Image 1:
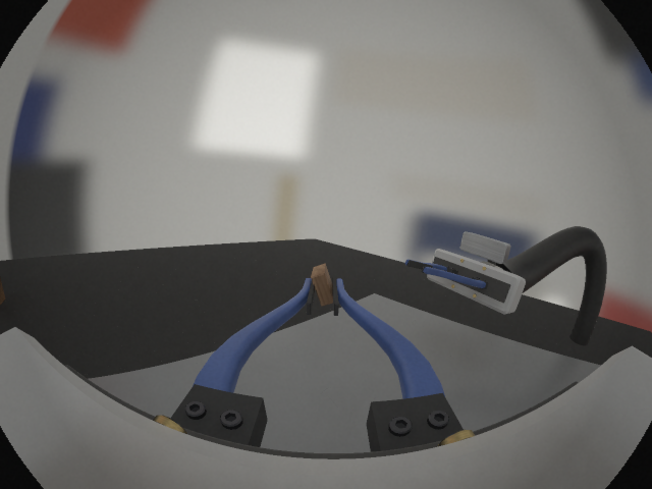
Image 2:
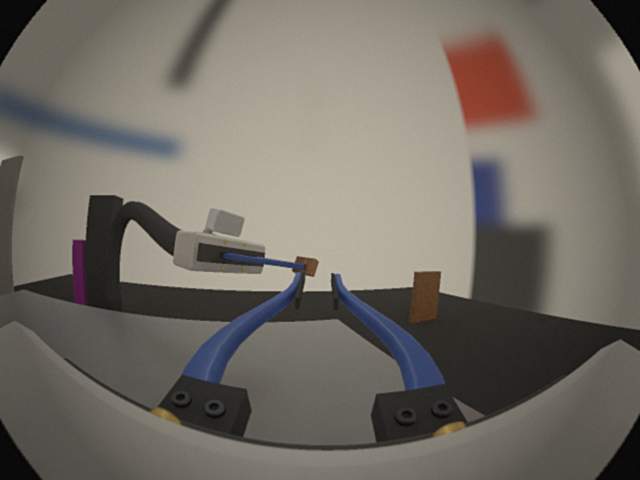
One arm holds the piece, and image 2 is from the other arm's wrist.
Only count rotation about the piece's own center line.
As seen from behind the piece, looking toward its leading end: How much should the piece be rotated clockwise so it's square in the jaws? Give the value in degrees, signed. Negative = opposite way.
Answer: 20
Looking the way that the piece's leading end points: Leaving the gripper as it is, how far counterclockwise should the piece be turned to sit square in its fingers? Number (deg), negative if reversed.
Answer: -20
